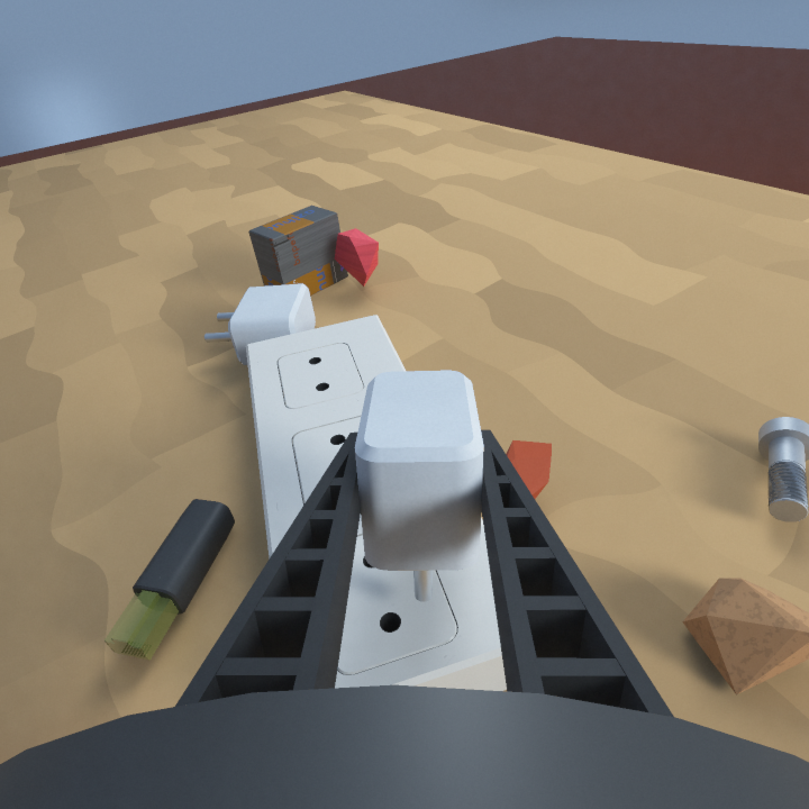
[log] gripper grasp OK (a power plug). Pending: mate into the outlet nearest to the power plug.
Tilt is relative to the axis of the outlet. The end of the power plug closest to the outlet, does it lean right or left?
It leans left.
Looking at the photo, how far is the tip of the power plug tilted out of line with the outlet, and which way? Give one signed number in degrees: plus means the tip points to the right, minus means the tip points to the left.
-5°
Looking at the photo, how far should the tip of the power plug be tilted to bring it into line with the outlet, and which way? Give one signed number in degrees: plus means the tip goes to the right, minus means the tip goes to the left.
5°
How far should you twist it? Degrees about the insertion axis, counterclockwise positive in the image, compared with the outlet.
+17
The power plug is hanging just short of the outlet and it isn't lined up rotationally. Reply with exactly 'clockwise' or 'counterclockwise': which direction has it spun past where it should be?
clockwise
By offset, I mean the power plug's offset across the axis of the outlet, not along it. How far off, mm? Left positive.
-12 mm
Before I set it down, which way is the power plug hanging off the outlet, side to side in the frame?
Right
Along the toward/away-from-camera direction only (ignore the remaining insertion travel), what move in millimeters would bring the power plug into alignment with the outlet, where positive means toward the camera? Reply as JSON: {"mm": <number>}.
{"mm": 1}
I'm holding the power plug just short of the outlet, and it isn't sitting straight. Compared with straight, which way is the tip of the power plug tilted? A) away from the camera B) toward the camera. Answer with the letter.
B
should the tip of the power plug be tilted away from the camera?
yes
